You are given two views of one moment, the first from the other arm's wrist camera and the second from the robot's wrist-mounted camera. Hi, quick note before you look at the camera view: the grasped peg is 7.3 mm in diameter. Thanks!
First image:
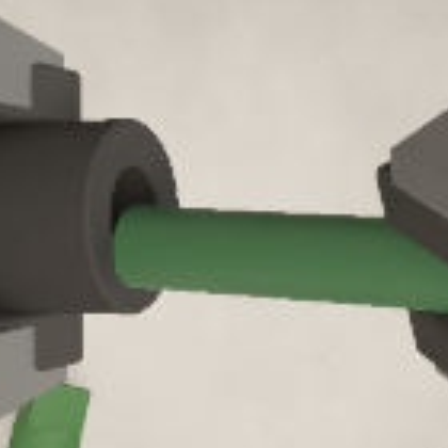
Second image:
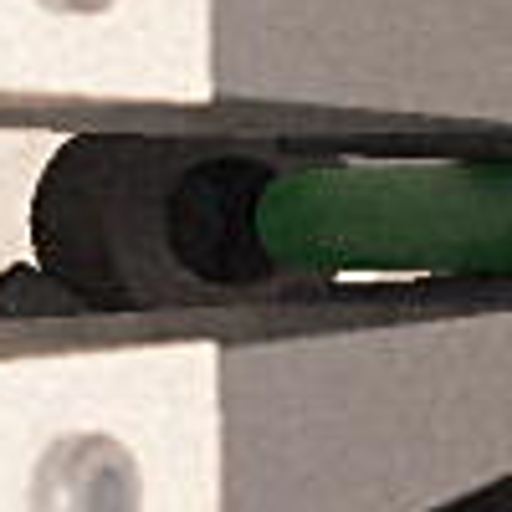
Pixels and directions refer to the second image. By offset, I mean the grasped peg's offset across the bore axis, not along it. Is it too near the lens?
No
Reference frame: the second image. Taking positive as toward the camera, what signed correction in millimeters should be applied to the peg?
+4.7 mm
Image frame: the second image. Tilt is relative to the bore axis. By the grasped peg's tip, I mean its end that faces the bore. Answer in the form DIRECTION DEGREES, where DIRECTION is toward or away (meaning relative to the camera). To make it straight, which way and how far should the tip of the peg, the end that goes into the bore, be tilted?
away 5
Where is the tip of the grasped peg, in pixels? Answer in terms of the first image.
(131, 246)
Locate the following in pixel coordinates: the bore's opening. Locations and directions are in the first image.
(137, 216)
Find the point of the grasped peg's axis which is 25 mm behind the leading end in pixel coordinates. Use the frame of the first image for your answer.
(391, 262)
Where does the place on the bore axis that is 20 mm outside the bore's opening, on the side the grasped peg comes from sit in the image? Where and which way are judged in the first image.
(342, 214)
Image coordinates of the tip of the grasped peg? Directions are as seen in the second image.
(302, 220)
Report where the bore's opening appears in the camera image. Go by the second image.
(231, 220)
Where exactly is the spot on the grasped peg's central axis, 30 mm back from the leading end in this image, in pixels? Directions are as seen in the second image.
(493, 216)
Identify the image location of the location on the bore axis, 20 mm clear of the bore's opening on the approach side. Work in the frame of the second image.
(319, 218)
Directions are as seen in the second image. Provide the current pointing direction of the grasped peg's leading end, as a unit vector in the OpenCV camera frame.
[-0.60, 0.00, 0.80]
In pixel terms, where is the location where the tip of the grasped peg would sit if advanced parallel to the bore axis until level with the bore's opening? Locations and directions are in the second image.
(295, 220)
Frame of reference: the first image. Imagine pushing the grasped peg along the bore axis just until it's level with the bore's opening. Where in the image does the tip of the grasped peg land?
(116, 246)
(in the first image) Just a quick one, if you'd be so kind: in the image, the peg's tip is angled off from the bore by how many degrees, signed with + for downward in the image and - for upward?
-3°
